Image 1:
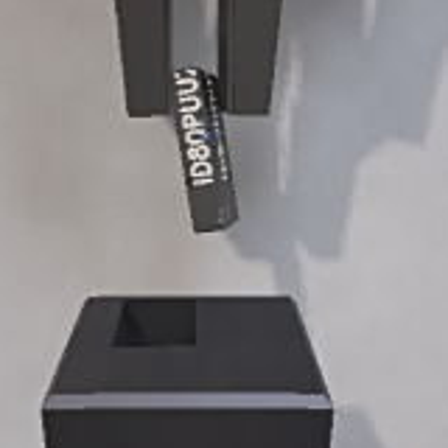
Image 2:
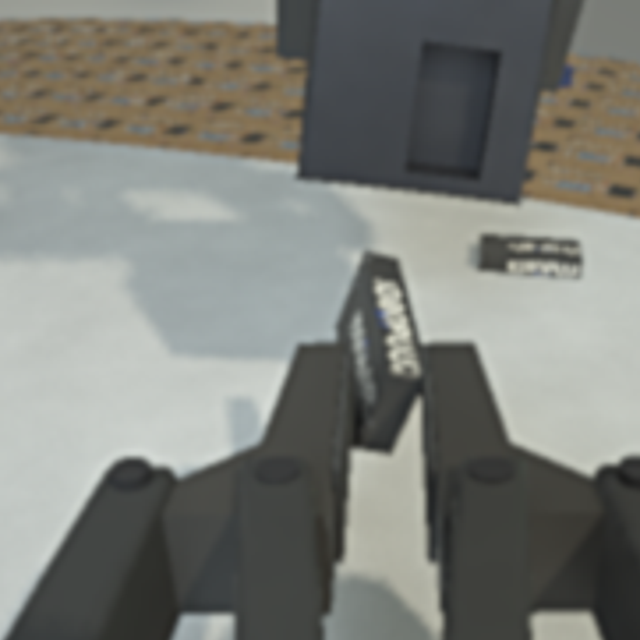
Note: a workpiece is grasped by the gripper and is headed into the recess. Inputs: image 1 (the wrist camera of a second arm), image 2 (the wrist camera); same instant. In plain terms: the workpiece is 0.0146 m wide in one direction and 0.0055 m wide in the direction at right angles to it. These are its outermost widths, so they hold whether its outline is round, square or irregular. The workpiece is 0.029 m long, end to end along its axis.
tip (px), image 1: [217, 227]
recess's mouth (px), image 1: [157, 321]
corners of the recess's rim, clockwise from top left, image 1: [124, 300], [196, 299], [196, 346], [111, 347]
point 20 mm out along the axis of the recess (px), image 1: [154, 191]
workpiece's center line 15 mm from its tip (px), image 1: [204, 147]
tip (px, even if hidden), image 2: [365, 290]
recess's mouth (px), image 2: [452, 112]
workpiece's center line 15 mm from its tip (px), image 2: [377, 350]
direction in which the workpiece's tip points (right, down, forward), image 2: [-0.16, -0.66, 0.73]
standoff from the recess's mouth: 8.2 mm
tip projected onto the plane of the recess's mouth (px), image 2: [367, 269]
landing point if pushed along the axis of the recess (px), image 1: [217, 270]
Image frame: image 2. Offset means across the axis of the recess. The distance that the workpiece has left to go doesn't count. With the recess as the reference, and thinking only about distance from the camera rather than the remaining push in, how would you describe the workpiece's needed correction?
Closer to the camera
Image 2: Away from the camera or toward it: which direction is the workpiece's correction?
Toward the camera.
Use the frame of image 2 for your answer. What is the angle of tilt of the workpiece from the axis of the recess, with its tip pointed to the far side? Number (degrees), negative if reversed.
-9.6
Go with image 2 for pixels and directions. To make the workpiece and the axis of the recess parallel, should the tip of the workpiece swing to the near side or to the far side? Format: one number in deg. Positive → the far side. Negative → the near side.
9.6
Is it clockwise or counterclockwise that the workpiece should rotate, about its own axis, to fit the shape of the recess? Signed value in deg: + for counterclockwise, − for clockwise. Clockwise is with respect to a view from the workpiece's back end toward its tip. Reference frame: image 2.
12.2
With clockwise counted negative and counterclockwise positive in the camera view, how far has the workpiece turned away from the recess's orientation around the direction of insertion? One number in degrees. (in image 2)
-12.2°
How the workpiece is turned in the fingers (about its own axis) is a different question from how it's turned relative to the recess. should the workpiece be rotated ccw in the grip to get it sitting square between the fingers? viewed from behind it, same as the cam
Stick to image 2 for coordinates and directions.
yes
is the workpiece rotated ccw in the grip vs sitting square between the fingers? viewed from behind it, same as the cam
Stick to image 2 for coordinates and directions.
no
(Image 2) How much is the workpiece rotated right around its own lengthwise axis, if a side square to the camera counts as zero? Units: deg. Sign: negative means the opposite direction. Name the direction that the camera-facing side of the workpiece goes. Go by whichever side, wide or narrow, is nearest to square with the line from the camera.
27.8
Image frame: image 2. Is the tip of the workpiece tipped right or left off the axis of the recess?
left
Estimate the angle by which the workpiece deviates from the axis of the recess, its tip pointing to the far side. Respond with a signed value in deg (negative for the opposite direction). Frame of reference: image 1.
-8.4
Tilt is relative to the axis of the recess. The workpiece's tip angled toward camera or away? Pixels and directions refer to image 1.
toward
